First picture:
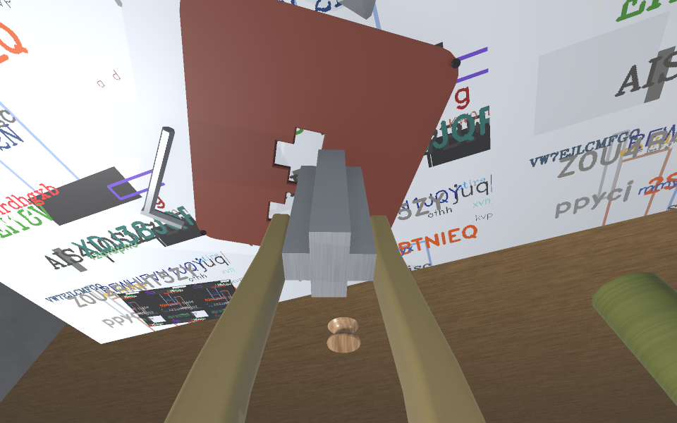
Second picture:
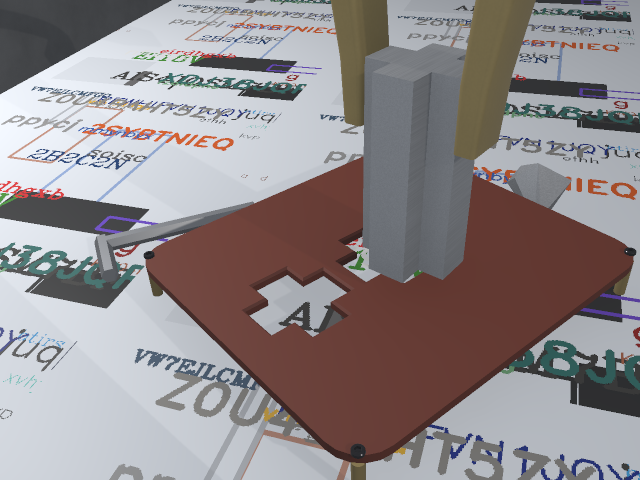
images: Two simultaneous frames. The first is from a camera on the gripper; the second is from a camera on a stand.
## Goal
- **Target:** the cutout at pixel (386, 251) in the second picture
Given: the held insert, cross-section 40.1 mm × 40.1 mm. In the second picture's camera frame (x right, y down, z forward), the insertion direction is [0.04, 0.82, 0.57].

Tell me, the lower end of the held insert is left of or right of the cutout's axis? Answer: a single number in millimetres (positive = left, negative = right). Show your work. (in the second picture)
Tip at [411, 253], cutout at [386, 251]
Gap along the axis ≈ 10.8 mm
Pushed straight in, it lands at [410, 273]
Its miss has a component of 25.4 px right
Scale that way ≈ 2.24 px/mm
Offset = 25.4 / 2.24 = 11.3 mm
So: -11.3
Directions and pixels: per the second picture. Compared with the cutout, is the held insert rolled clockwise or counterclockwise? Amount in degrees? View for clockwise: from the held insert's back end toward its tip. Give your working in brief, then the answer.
Across its tip, its midline runs from [373, 238] to [453, 270]
Matched to the cutout, that would run from [379, 234] to [447, 274]
So it's rolled about 12° counterclockwise
So: 12 degrees counterclockwise
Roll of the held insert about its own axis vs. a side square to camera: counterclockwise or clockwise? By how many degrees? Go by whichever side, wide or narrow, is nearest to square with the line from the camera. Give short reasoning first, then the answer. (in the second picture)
Across its tip, its midline runs from [373, 238] to [453, 270]
Square to the camera, that would run from [365, 250] to [459, 256]
So it's rolled about 31° clockwise
So: 31 degrees clockwise
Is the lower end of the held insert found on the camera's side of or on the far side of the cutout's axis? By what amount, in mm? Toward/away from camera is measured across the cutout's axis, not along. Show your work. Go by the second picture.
The second picture: tip at [411, 253], cutout at [386, 251]
The first picture: tip at [331, 177], cutout at [305, 160]
Let g be the gap along the axis, d the offset away from the second picture's camera, and s the offset to the right in the second picture
s ≈ 11.4 mm
In the second picture it looks -0.5 mm out along the axis: 0.81 g + 0.58 d - 0.01 s = -0.5
In the first picture it looks 7.9 mm out along the axis: 0.45 g - 0.64 d - 0.62 s = 7.9
Solving: g = 10.8 mm, d = -15.8 mm
So: 15.8 mm to the camera's side
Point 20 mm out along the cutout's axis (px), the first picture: [302, 174]
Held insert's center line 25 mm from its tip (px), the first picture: [330, 196]
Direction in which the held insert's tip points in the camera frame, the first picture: [-0.01, -0.57, 0.82]
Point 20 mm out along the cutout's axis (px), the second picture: [386, 215]
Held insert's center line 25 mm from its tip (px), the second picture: [414, 203]
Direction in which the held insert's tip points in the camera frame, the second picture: [0.03, 0.83, 0.55]
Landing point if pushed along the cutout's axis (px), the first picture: [331, 169]
